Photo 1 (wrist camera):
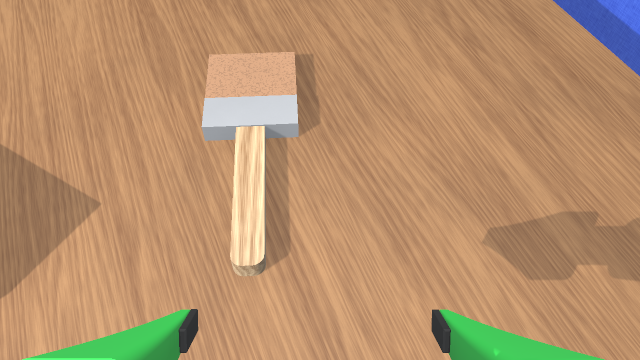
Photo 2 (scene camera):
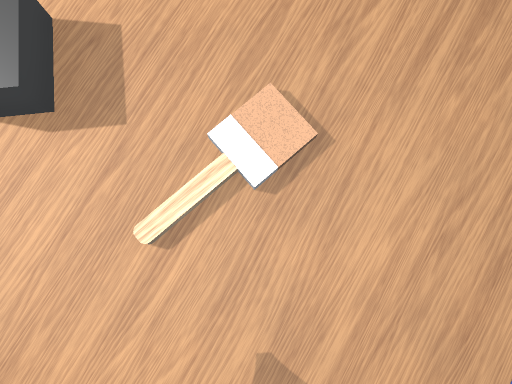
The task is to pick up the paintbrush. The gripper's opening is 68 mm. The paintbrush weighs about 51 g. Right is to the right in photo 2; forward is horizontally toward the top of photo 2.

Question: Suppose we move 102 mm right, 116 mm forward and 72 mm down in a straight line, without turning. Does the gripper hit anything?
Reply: No.
